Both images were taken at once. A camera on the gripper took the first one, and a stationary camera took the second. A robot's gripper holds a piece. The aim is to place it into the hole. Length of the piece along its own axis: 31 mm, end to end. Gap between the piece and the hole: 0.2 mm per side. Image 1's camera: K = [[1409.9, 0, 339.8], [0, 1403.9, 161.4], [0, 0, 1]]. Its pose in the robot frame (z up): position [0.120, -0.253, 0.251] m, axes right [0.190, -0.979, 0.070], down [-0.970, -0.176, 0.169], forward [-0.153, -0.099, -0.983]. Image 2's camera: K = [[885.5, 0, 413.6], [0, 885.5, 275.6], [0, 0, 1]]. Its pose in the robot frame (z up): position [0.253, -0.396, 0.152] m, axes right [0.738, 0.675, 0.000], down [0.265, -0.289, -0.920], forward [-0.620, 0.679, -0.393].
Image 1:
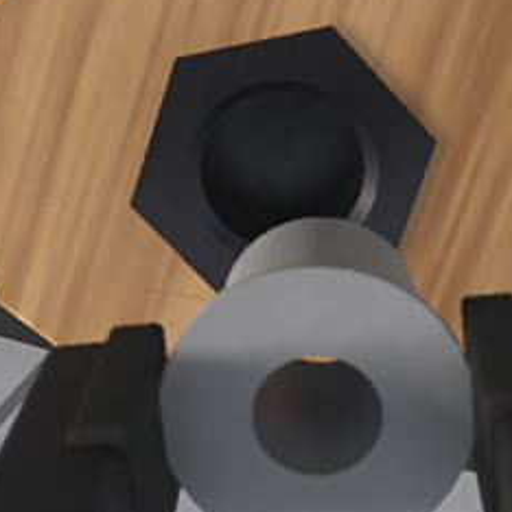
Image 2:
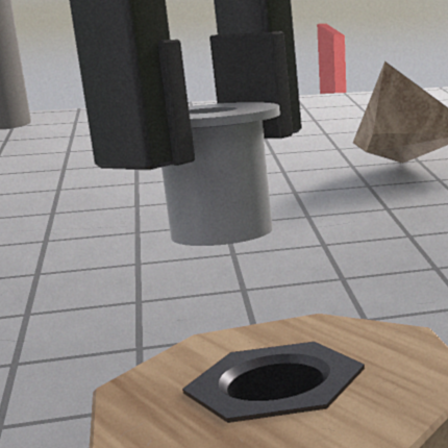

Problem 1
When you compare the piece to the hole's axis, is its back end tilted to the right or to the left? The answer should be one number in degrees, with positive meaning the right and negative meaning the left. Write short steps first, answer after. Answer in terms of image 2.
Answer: Leading end at (222, 233)
30 mm back along its center line: (208, 115)
If it were straight, that would be at (205, 115)
The difference has a component of 2.9 px to the right
At about 4.15 px/mm, that's 2.9 / 4.15 = 0.7 mm
Its back end leans asin(0.7 / 30) = 1° that way, so its leading end points to the left
Final answer: 1
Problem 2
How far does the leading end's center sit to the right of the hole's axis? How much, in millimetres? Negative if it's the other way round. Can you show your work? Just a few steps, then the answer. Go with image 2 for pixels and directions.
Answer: Leading end at (222, 233), hole at (274, 376)
Gap along the axis ≈ 41.2 mm
Pushed straight in, it lands at (243, 379)
Its miss has a component of 31.8 px to the left
Scale that way ≈ 3.75 px/mm
Offset = 31.8 / 3.75 = 8.5 mm
Final answer: -8.5
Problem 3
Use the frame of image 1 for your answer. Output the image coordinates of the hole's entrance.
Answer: (282, 173)
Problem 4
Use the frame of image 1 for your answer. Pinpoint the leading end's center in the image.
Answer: (321, 310)
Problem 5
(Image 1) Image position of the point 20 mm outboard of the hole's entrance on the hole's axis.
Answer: (282, 212)
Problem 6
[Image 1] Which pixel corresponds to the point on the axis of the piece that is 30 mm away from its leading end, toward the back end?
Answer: (317, 411)
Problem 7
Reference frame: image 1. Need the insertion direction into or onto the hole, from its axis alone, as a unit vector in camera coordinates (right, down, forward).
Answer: [-0.04, -0.27, 0.96]
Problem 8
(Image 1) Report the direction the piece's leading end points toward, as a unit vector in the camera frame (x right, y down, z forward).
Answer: [0.00, -0.27, 0.96]
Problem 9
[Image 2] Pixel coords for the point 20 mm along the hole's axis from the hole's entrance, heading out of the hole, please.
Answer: (265, 307)
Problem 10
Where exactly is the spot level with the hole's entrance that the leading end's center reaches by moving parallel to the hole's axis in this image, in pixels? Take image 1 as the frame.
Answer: (315, 215)
